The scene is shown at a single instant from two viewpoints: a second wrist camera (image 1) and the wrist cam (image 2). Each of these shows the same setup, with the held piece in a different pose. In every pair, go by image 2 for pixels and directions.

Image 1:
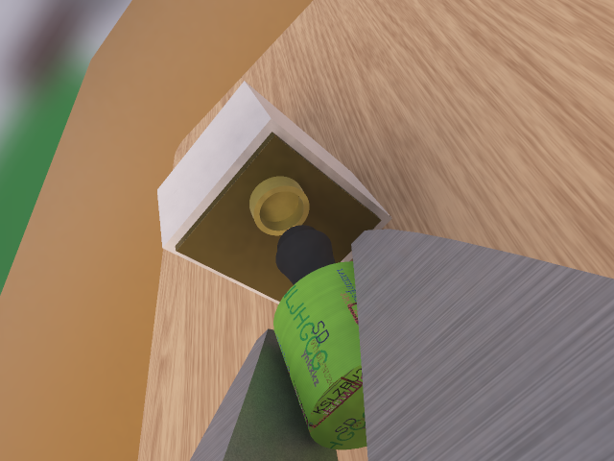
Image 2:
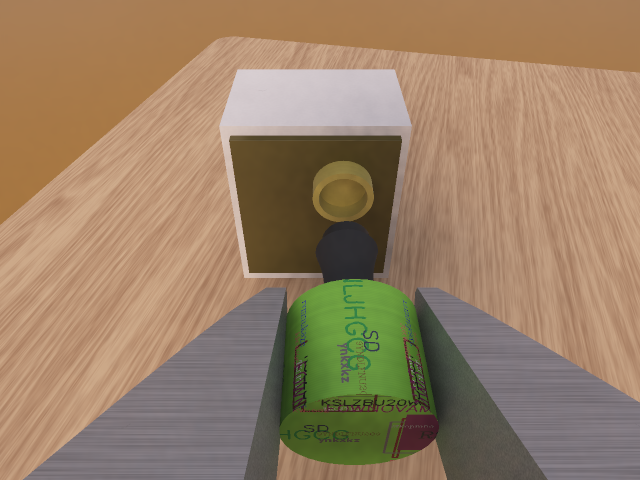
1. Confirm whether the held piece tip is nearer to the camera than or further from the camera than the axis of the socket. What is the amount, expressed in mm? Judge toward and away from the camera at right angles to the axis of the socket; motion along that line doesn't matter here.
0 mm
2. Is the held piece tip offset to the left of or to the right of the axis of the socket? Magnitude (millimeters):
0 mm
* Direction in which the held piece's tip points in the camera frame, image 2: [0.00, -0.68, 0.73]

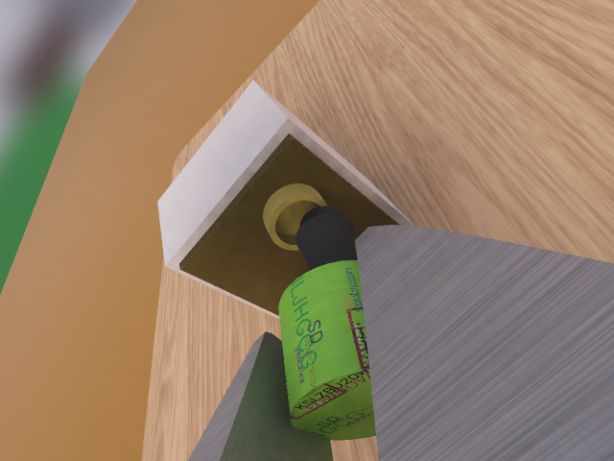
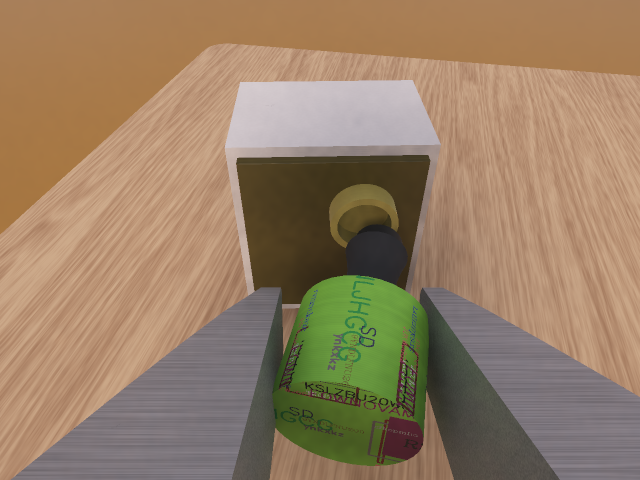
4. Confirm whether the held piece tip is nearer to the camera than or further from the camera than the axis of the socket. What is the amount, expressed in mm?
5 mm further
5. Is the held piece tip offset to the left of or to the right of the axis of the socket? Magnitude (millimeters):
3 mm right
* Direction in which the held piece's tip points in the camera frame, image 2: [0.22, -0.64, 0.73]

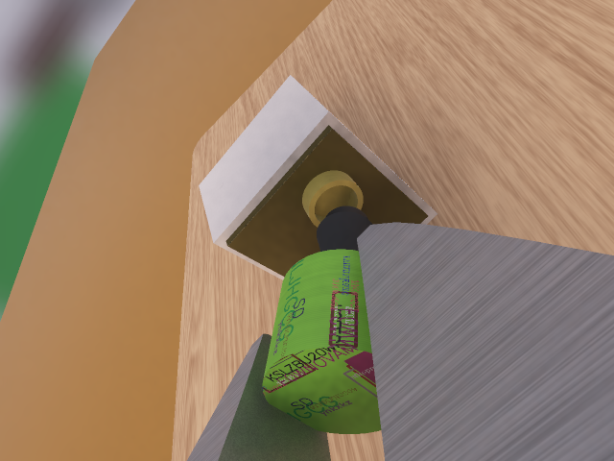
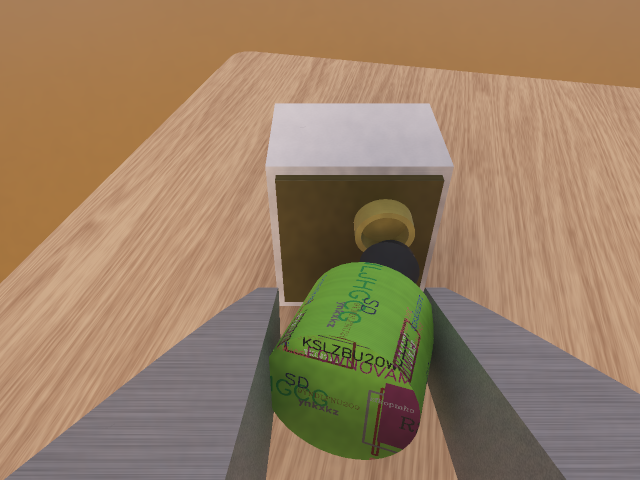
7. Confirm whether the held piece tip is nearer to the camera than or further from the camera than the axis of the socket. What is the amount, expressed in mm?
3 mm nearer
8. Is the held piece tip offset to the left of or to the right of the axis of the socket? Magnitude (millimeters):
1 mm right
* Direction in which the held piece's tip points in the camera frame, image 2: [0.32, -0.45, 0.84]

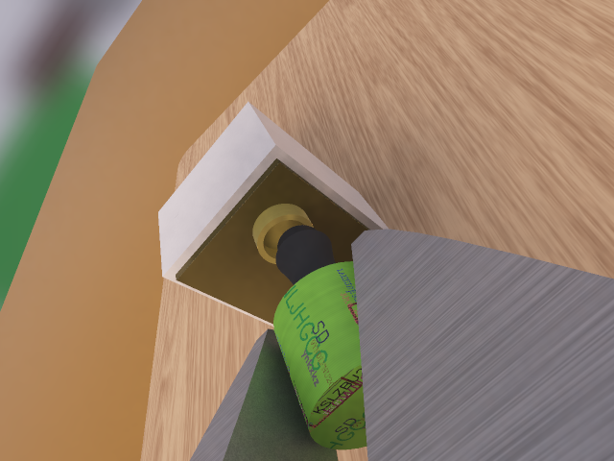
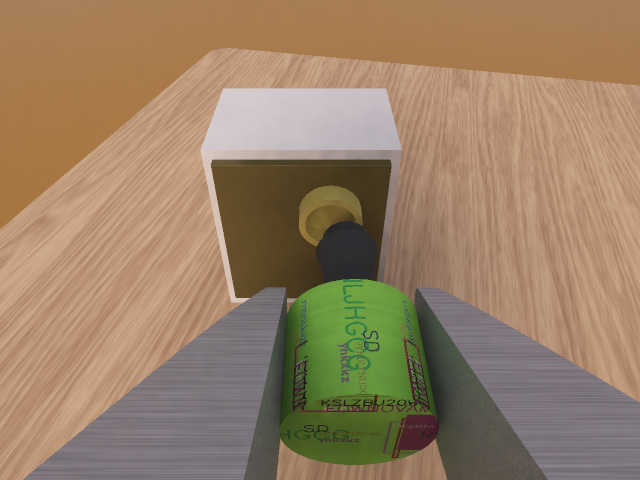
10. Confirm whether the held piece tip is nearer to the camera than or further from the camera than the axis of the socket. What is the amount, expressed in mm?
2 mm nearer
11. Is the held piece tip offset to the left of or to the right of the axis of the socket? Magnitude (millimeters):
4 mm right
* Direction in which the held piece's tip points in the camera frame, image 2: [0.00, -0.68, 0.73]

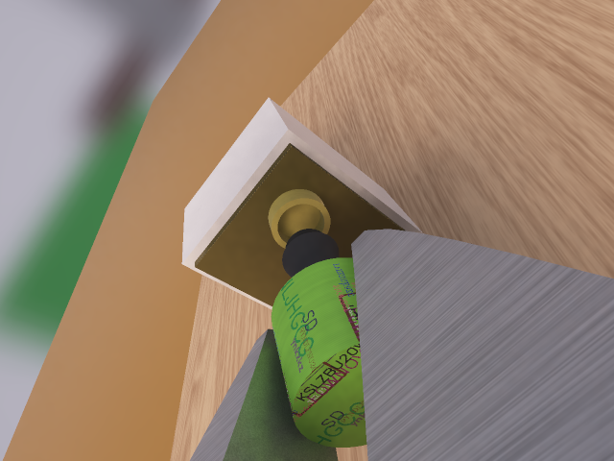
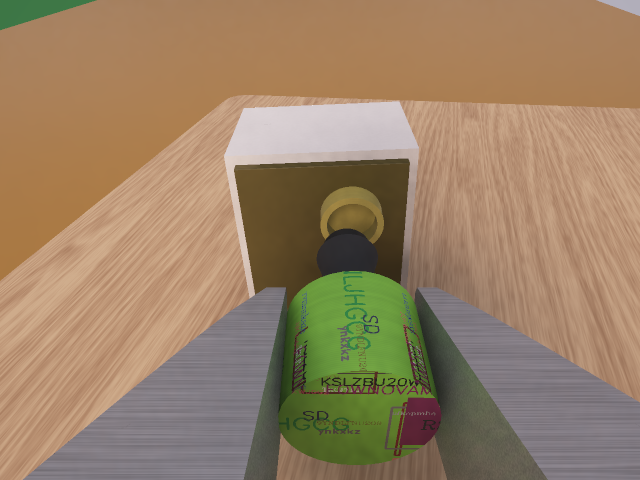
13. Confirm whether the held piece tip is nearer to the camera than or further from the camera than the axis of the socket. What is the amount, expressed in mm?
1 mm further
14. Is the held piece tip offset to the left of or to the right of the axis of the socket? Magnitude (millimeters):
2 mm left
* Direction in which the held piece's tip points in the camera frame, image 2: [0.01, -0.59, 0.81]
